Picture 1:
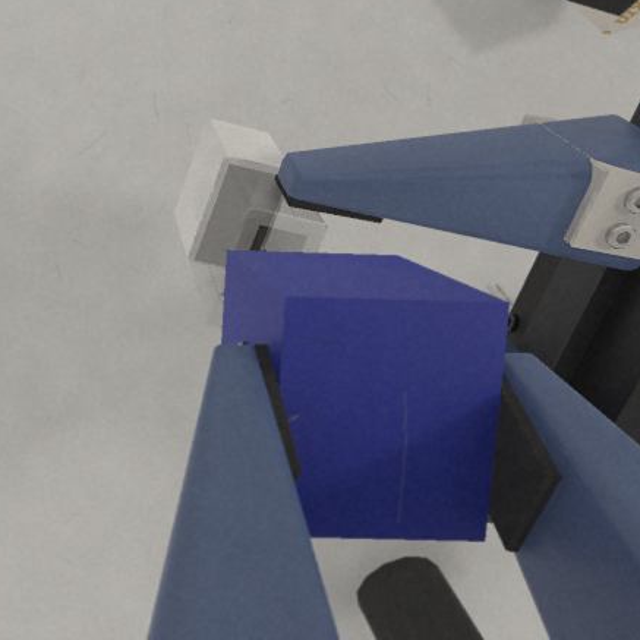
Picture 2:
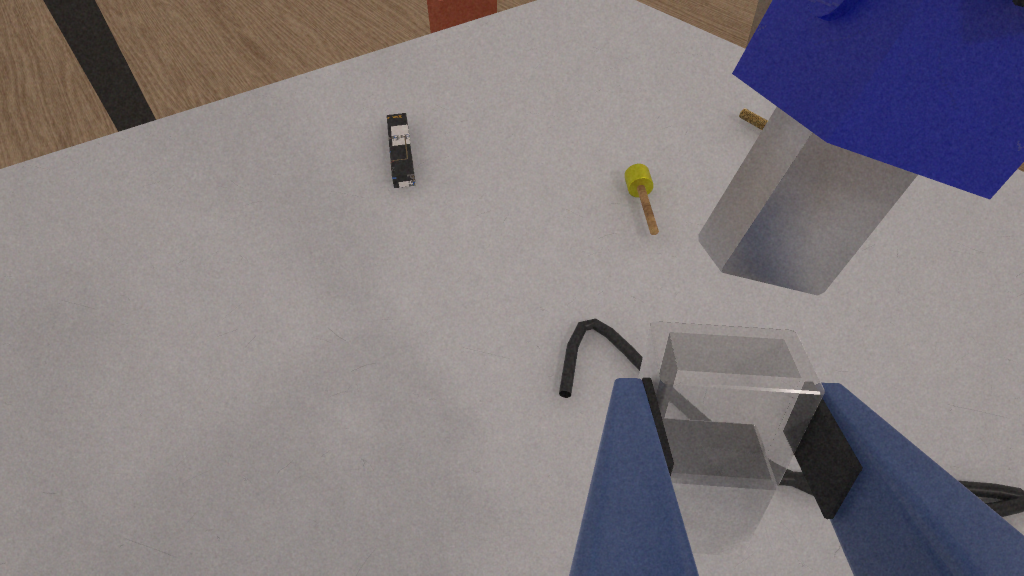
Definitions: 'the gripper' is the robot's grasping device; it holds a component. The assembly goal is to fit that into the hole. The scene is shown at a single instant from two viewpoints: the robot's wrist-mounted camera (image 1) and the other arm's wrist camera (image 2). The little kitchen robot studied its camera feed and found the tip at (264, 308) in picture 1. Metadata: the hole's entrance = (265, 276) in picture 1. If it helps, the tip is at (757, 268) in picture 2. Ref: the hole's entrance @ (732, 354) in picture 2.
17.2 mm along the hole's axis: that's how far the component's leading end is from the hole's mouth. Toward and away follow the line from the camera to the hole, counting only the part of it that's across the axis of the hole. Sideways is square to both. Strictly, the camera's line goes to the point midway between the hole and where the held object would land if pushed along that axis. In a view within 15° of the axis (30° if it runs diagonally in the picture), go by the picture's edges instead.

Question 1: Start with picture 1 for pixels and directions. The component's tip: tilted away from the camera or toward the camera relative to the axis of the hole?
Away

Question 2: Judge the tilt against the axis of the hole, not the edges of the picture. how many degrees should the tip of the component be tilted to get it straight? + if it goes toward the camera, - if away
+16°

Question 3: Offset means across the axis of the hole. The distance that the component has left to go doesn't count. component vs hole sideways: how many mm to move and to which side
2.7 mm, right

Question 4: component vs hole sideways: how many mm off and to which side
2.7 mm, left

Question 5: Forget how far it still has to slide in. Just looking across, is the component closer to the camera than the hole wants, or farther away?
closer

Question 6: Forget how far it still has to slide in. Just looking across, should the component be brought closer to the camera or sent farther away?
farther away

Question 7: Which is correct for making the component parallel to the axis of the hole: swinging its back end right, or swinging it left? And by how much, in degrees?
Left, 8°

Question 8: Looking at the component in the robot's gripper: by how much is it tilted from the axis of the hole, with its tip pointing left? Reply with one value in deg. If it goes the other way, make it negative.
8

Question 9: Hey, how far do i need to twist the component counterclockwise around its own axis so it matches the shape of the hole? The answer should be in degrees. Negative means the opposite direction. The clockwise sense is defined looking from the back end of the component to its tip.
-12

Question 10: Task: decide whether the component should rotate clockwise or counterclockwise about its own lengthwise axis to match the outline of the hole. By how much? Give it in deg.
Clockwise, 12°
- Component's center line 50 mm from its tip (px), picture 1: (354, 391)
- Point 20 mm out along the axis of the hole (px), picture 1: (287, 326)
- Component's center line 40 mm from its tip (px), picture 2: (910, 50)
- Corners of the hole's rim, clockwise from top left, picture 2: (669, 331), (784, 339), (801, 378), (677, 370)
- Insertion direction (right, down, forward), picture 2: [-0.03, 0.80, 0.60]
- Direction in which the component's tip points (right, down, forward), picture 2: [-0.34, 0.78, 0.53]
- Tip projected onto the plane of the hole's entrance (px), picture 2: (733, 338)
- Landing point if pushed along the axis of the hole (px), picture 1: (247, 266)
